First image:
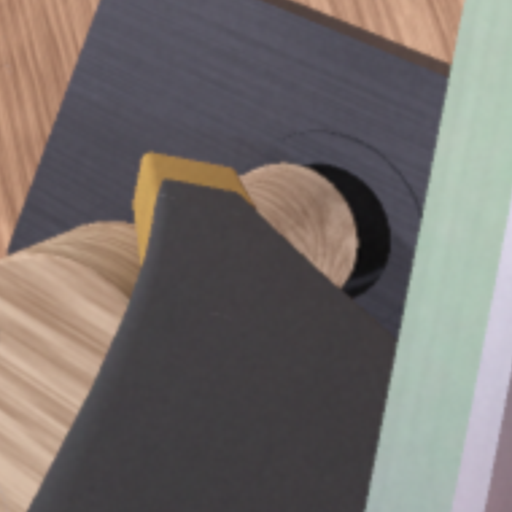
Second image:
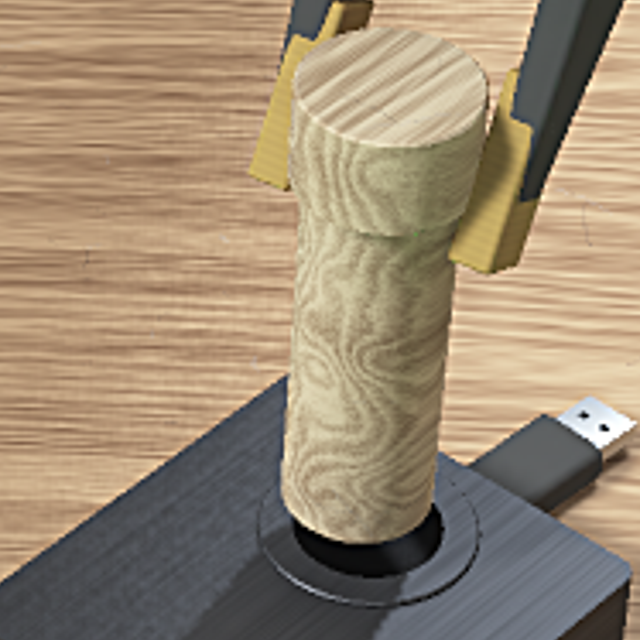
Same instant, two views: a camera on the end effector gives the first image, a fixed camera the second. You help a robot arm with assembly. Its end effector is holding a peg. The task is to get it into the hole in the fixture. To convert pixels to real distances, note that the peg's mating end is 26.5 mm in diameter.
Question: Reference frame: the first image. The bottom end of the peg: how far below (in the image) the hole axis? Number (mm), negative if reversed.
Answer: -1.3

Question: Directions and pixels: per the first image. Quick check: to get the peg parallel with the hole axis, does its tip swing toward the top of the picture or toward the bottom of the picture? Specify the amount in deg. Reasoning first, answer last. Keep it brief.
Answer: Tip at (287, 234)
50 mm back along its center line: (188, 304)
If it were straight, that would be at (192, 297)
The difference has a component of 7.7 px toward the bottom of the picture
At about 7.27 px/mm, that's 7.7 / 7.27 = 1.1 mm
Its back end leans asin(1.1 / 50) = 1° that way, so its tip points toward the top of the picture
=> Down, 1°
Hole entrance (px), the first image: (322, 232)
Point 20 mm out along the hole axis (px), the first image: (296, 252)
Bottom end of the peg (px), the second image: (357, 490)
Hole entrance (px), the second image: (368, 525)
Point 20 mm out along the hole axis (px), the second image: (373, 442)
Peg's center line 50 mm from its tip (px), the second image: (375, 276)
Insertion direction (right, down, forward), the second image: [0.06, 0.78, 0.62]
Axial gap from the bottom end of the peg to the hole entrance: 11.7 mm
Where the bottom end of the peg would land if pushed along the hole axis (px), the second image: (354, 537)
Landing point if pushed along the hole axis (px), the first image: (303, 223)

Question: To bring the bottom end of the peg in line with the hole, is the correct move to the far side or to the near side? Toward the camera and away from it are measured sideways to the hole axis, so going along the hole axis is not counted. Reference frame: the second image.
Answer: Far side

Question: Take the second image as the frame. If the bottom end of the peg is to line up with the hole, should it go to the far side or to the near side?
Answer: Far side

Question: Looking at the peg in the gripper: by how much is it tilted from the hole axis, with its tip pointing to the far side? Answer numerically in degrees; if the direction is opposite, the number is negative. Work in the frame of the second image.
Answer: +1
